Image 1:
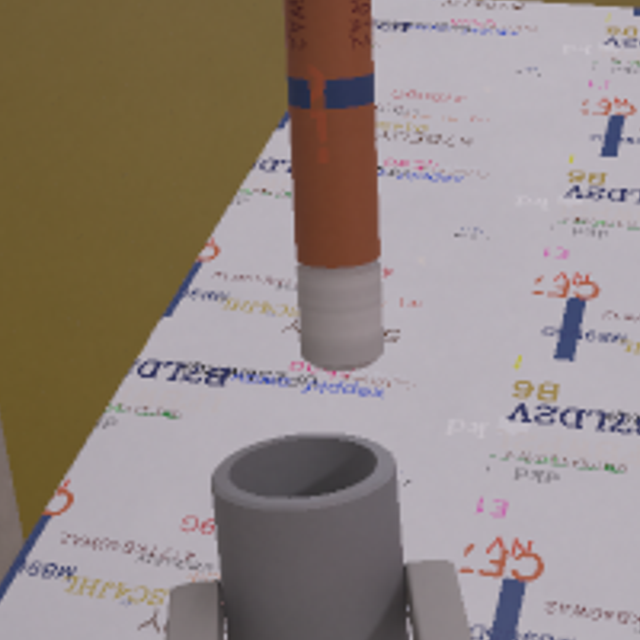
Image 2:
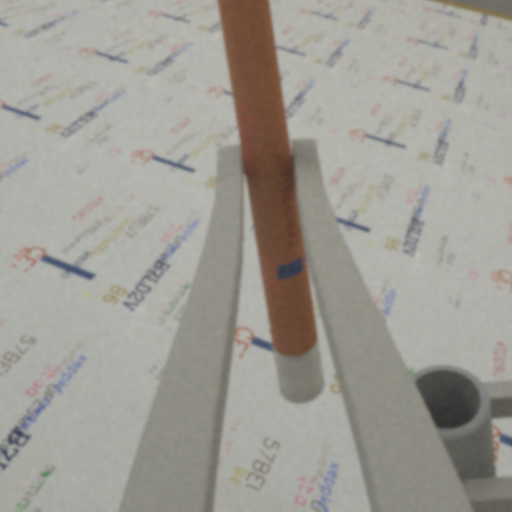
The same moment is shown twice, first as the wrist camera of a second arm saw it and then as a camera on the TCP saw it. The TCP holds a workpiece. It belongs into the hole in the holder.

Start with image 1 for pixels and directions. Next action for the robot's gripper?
Tilt the workpiece's tail end 2° left, pivoting on its leading end. Move the workpiece 4.7 mm left and 26.8 mm closer to the camera. Then guide it straight in.

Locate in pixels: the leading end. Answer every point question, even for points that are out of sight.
(342, 360)

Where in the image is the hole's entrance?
(303, 466)

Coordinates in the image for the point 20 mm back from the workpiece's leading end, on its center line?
(334, 178)

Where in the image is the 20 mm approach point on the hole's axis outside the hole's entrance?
(284, 254)

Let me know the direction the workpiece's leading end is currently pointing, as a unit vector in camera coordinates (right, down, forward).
[0.03, 0.97, 0.23]

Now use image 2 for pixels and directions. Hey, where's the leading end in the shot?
(302, 389)

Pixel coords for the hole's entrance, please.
(444, 398)

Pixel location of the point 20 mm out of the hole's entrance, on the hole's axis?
(435, 309)

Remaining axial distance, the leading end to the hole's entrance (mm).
0.4 mm

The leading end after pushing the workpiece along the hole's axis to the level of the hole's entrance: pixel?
(303, 391)

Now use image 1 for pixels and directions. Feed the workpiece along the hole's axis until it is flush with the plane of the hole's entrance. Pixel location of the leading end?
(343, 364)

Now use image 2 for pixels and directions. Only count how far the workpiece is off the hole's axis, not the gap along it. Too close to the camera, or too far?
Too far.

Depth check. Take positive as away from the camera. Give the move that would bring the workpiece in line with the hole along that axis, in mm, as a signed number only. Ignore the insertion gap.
-5.6

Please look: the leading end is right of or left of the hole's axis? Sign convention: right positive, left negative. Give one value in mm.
-26.7

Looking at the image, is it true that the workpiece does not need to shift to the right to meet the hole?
No
